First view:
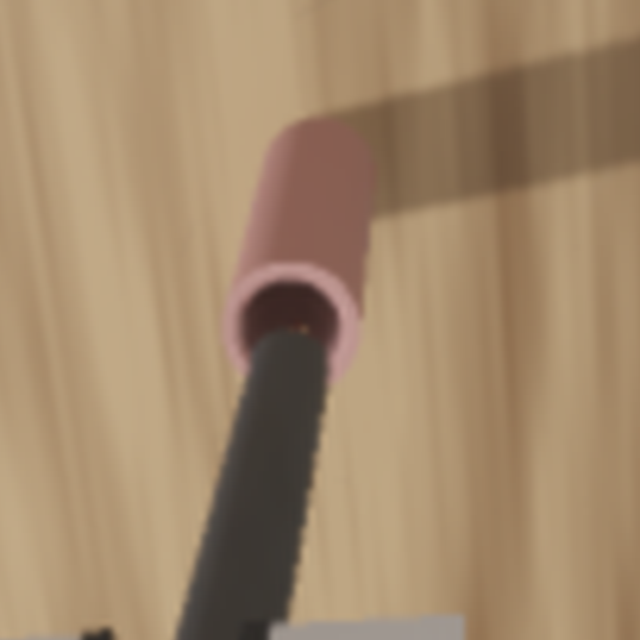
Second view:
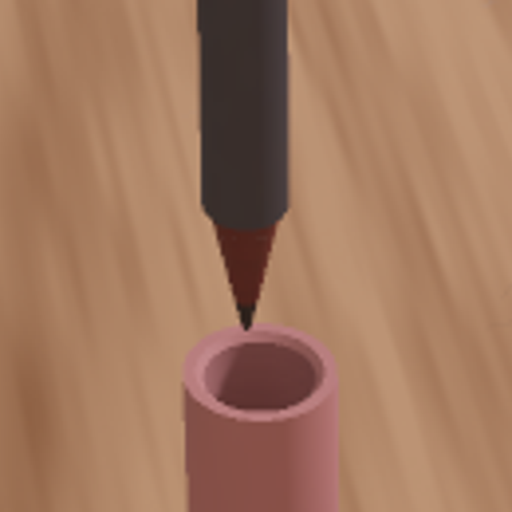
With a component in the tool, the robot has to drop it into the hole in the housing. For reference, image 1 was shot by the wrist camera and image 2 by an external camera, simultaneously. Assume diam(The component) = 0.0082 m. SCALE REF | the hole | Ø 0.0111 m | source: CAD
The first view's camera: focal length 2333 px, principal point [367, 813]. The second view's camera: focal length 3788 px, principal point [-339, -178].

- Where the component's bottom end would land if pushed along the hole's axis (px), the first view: [303, 300]
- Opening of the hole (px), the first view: [291, 330]
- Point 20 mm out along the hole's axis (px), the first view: [280, 394]
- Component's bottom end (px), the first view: [299, 325]
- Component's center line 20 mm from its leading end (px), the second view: [244, 164]
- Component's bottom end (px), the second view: [246, 328]
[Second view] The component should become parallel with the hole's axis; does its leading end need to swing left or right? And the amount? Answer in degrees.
1 degree right
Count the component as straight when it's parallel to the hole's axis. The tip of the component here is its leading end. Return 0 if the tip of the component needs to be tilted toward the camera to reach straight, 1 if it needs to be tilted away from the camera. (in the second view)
0
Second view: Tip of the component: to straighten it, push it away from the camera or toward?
Toward
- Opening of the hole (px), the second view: [259, 371]
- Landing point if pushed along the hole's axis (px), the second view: [248, 393]
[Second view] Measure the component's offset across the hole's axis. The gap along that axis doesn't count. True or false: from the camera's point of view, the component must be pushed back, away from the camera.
True
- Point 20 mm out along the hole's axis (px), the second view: [255, 207]
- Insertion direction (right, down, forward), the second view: [0.10, 0.86, 0.50]
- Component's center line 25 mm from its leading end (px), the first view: [283, 400]
